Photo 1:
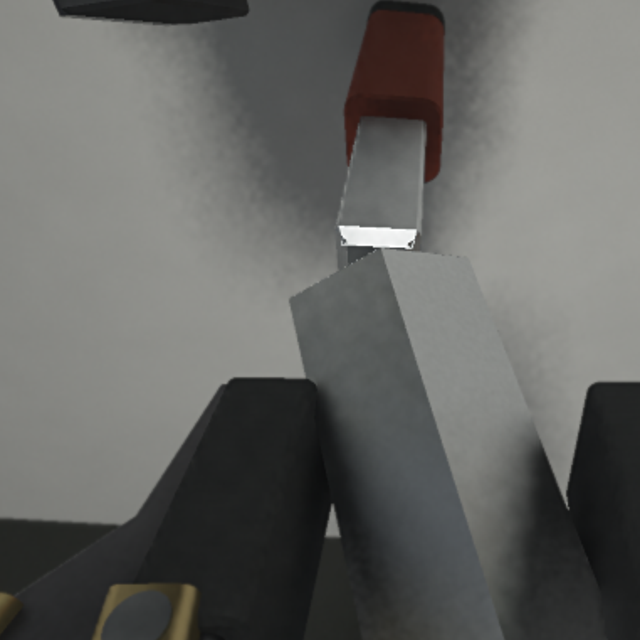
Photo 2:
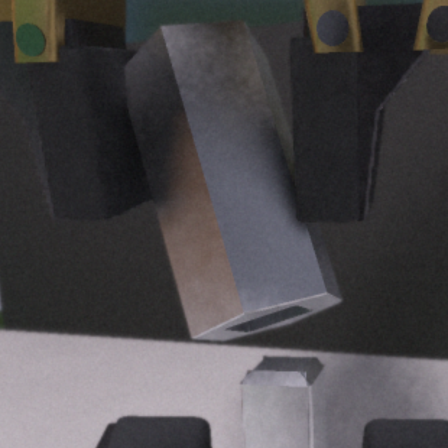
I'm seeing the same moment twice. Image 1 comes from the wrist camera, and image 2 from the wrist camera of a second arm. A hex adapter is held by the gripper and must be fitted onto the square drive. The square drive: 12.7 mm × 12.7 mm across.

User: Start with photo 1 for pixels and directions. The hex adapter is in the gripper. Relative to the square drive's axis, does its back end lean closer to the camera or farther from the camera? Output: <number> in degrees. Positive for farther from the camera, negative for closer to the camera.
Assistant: 14

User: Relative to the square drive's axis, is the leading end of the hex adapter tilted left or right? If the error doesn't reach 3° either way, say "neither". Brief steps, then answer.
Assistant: Leading end at [383, 301]
30 mm back along its center line: [447, 514]
If it were straight, that would be at [360, 504]
The difference has a component of 93.0 px right
At about 8.99 px/mm, that's 93.0 / 8.99 = 10.3 mm
Its back end leans asin(10.3 / 30) = 20° that way, so its leading end points left
Final answer: Left

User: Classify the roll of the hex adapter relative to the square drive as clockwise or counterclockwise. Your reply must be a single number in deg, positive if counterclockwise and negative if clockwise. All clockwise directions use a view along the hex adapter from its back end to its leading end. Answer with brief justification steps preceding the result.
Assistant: Across its leading end, its midline runs from [296, 322] to [463, 281]
Matched to the square drive, that would run from [296, 320] to [462, 283]
So it's rolled about 2° counterclockwise
Final answer: 2

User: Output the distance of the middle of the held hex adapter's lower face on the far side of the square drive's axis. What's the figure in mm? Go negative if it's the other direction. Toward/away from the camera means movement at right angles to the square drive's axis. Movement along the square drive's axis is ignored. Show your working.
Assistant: Photo 1: leading end at [383, 301], square drive at [377, 268]
Photo 2: leading end at [270, 319], square drive at [283, 363]
Let g be the gap along the axis, d the offset away from photo 1's camera, and s the offset to the right in photo 1
s ≈ 1.4 mm
In photo 1 it looks 4.5 mm out along the axis: 0.67 g + 0.74 d - 0.01 s = 4.5
In photo 2 it looks 7.7 mm out along the axis: 0.96 g + 0.27 d + 0.11 s = 7.7
Solving: g = 8.2 mm, d = -1.4 mm
Final answer: -1.4
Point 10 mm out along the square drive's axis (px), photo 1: [371, 315]
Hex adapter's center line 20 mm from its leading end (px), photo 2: [239, 212]
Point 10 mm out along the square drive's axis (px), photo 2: [280, 308]
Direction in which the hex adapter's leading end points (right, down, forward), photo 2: [0.29, 0.95, -0.12]
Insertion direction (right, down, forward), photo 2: [0.03, 0.97, 0.22]
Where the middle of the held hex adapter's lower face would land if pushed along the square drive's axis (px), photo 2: [273, 365]
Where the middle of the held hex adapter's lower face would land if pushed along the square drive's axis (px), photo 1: [387, 262]
